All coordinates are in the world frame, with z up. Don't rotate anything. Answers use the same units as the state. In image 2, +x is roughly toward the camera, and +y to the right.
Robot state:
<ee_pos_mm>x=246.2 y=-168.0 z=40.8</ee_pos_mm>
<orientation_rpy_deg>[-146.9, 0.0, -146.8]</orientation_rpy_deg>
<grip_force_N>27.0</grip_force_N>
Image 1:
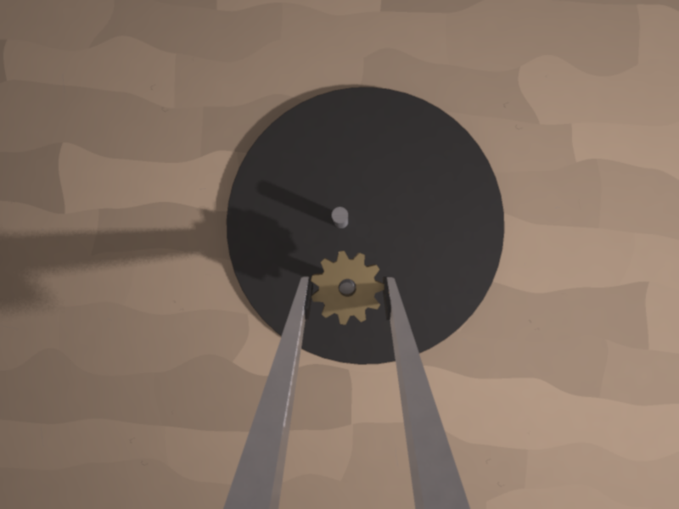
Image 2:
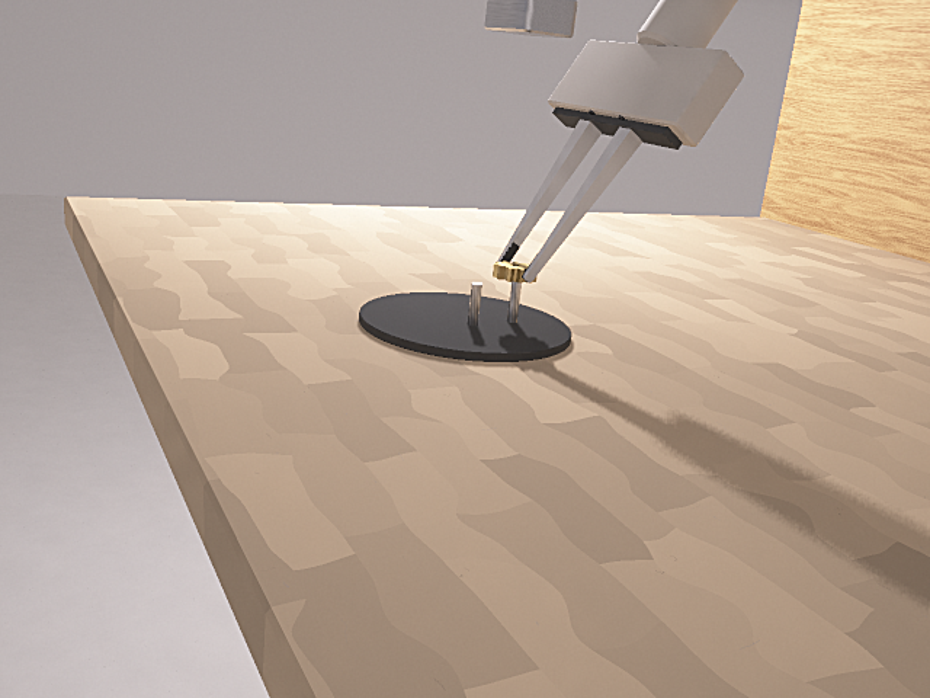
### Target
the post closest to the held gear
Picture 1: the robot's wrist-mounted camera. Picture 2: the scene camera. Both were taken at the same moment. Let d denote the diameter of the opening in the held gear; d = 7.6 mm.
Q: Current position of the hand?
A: x=246.2 y=-168.0 z=40.8
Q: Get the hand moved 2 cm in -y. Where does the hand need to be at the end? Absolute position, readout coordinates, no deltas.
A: x=246.2 y=-188.0 z=40.8
